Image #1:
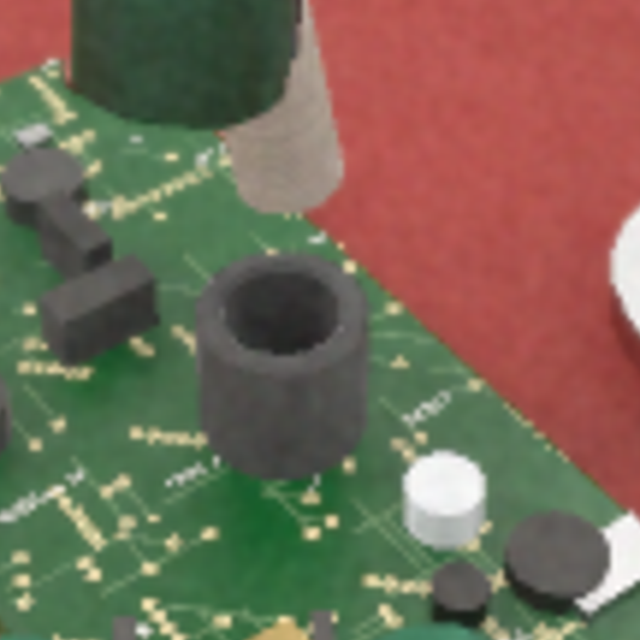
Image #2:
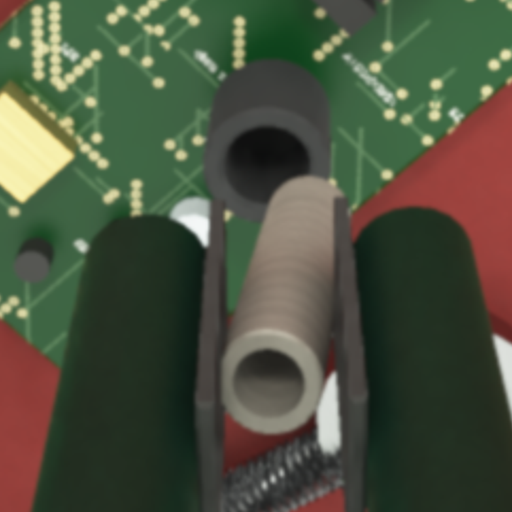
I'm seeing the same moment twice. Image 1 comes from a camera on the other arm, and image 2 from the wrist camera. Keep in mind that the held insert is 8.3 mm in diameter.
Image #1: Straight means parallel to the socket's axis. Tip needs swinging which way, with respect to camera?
Toward the camera.
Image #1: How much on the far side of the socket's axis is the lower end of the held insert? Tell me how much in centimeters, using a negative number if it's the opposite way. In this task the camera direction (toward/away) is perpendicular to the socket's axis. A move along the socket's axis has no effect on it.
+0.4
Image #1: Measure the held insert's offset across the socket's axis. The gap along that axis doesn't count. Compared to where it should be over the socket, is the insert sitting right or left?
right
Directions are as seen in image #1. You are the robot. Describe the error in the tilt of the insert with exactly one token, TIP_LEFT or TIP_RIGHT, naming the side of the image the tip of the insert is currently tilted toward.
TIP_RIGHT
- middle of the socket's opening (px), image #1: (282, 307)
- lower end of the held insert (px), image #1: (290, 175)
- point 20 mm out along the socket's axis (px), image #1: (280, 104)
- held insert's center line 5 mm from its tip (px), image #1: (278, 128)
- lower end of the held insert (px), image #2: (309, 217)
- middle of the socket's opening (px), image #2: (266, 168)
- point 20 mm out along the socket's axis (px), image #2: (259, 279)
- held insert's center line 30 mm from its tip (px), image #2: (271, 374)
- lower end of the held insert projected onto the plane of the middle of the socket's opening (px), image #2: (309, 167)
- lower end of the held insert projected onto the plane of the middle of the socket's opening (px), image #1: (290, 267)
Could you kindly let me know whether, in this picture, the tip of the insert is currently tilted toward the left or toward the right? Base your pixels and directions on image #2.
The tip is tilted toward the right.
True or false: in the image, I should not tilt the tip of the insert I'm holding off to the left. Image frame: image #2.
False
